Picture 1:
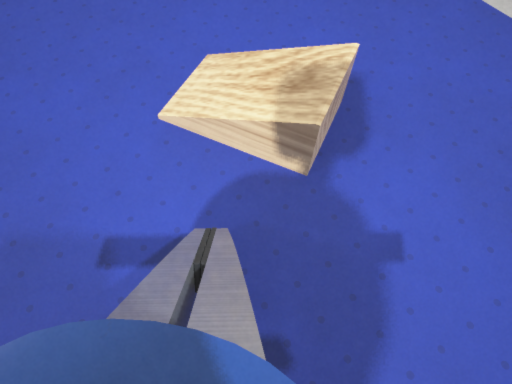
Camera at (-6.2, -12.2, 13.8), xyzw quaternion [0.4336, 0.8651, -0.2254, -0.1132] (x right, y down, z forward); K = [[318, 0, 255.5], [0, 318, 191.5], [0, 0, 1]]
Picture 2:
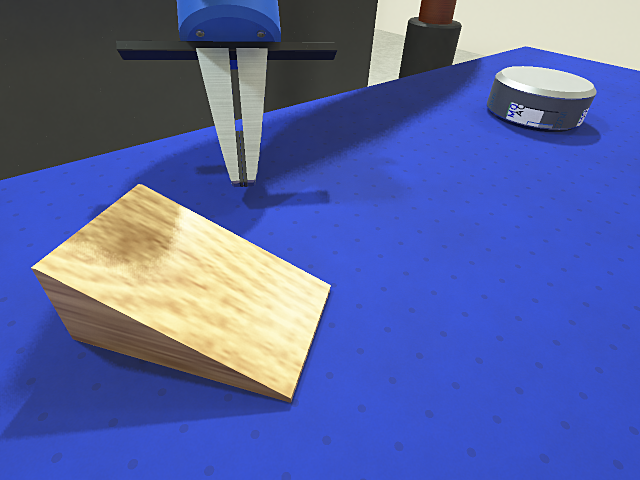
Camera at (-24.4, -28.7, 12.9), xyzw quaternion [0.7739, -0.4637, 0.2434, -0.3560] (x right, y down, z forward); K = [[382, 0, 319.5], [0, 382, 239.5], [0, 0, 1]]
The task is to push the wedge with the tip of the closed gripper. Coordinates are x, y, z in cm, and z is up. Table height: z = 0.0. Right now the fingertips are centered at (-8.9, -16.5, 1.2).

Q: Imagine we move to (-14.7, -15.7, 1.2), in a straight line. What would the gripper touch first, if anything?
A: The wedge

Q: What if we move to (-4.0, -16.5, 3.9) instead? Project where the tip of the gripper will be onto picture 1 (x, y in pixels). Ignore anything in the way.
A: (89, 334)

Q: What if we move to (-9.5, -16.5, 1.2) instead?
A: (222, 228)

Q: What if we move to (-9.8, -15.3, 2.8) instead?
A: (247, 224)
